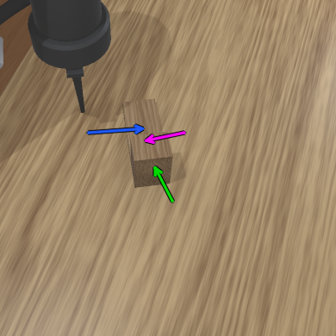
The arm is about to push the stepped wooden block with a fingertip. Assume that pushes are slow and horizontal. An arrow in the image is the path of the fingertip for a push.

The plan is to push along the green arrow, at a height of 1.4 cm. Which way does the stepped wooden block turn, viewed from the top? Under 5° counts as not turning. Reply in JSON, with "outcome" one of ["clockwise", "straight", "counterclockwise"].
{"outcome": "straight"}
